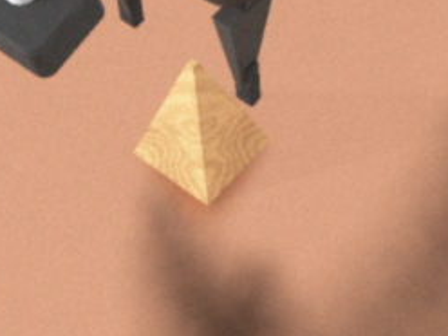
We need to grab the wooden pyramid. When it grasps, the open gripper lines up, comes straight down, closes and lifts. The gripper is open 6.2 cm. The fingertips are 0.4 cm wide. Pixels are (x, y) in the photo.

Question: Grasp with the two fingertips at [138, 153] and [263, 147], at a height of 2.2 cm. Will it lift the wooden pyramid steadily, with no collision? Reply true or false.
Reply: false
